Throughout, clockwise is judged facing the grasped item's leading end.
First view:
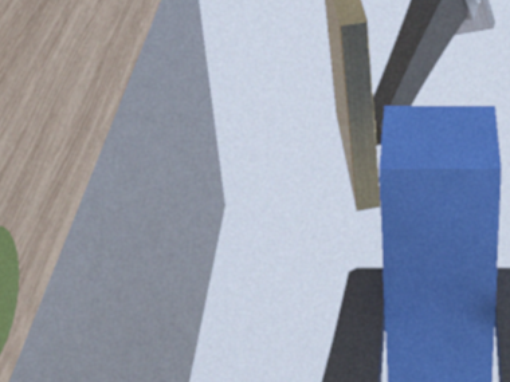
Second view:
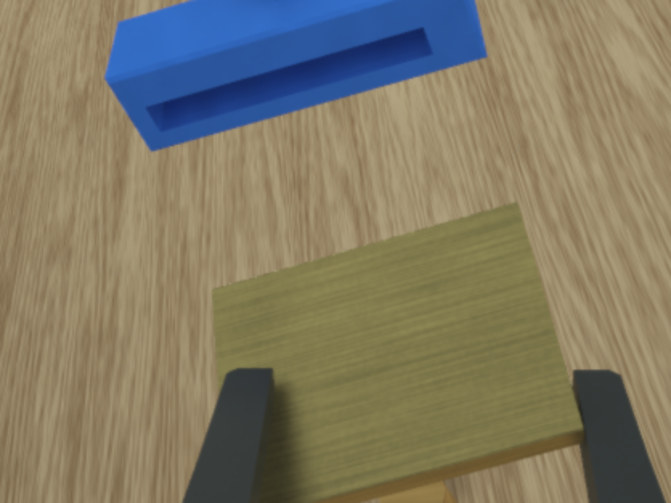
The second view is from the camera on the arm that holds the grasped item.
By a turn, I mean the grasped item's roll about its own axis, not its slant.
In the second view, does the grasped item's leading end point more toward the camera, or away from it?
away
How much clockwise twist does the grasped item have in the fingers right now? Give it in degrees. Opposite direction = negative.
13
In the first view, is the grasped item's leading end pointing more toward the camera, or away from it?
toward
